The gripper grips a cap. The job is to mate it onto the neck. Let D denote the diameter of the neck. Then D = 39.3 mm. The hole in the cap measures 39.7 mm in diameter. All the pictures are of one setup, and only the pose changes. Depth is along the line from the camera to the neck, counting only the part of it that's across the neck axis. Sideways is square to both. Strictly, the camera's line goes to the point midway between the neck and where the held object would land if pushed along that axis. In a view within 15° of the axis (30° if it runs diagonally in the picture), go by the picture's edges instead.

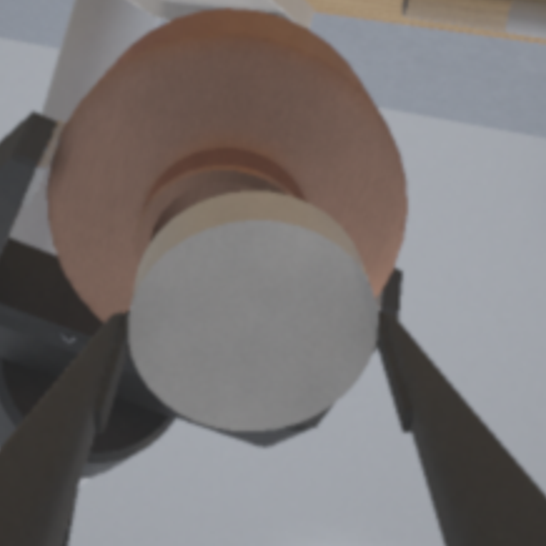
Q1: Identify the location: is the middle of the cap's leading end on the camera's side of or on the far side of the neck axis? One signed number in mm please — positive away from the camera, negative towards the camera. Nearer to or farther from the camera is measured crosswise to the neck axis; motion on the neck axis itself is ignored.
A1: -1.3
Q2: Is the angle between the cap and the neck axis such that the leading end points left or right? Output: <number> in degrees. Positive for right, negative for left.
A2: -3.3
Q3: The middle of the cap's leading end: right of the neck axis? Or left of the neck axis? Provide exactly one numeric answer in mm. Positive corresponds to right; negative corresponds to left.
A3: +5.7
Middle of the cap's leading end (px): [250, 296]
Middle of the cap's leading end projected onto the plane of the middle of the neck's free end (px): [251, 247]

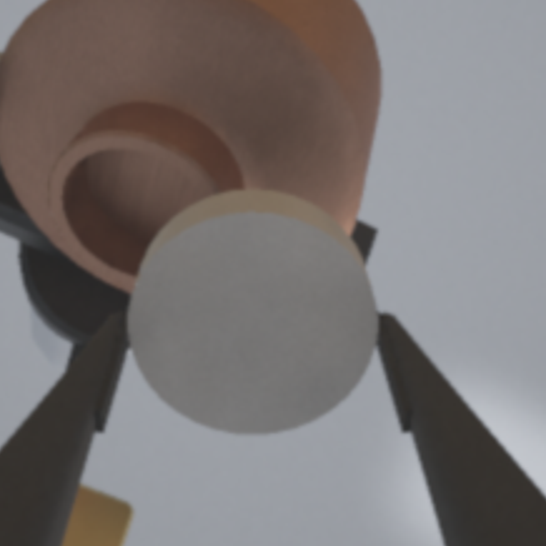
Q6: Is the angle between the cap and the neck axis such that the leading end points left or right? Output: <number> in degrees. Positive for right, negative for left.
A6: -6.3
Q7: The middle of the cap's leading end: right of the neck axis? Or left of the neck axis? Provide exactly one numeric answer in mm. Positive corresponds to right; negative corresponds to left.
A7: +27.4
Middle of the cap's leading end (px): [253, 297]
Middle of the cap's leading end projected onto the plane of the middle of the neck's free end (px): [265, 262]

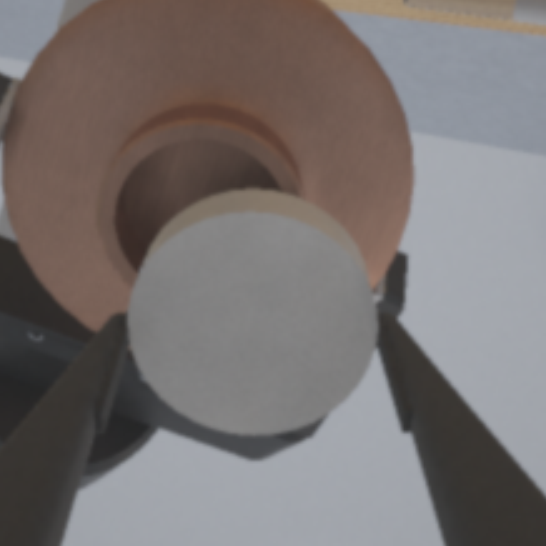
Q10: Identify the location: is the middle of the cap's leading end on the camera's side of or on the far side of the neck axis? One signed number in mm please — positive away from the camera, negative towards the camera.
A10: +13.9
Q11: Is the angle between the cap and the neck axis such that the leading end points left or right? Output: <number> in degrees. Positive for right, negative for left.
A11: +2.1
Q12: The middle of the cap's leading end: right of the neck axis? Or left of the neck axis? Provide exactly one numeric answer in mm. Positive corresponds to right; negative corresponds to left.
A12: +10.9
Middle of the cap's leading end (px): [254, 297]
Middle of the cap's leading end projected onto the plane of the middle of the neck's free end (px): [254, 294]

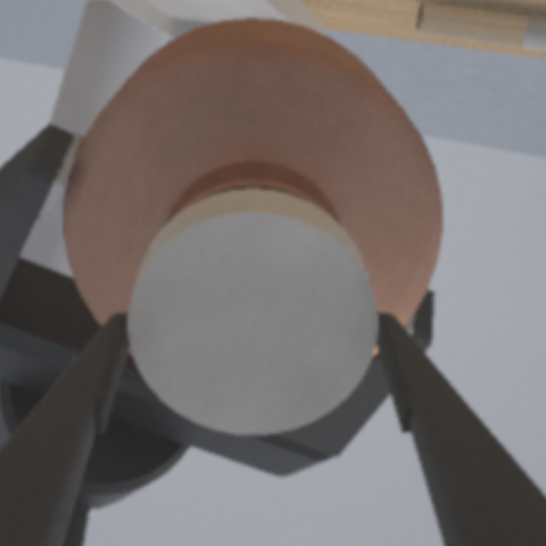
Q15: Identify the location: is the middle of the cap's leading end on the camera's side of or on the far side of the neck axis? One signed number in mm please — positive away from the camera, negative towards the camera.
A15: 0.0
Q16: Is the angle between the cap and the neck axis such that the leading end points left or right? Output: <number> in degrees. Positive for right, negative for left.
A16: 0.0
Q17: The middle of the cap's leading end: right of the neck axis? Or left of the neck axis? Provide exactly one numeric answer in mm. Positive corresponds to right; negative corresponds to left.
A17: 0.0
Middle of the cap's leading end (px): [253, 297]
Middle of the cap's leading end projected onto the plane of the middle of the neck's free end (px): [253, 272]
